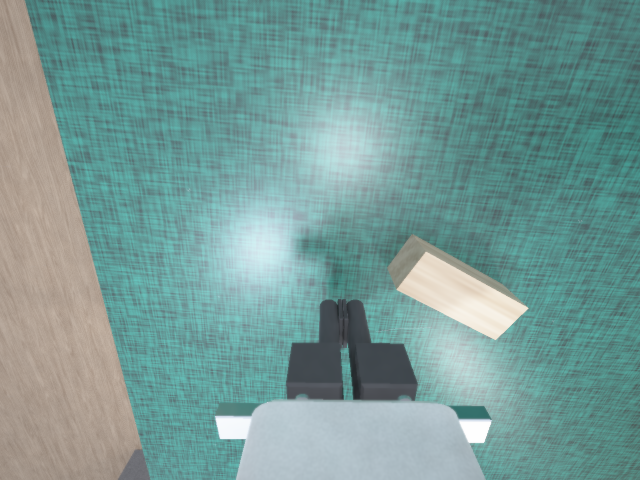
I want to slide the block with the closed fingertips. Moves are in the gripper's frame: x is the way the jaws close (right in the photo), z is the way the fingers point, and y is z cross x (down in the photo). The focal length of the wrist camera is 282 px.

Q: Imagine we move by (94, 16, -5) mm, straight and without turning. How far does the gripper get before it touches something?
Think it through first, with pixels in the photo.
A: Path of the gripper's tip: (341, 312) to (505, 342)
Height above the table: 15 mm to 20 mm
After 58 mm, a finger hits the block at (463, 319).
Answer: About 58 mm
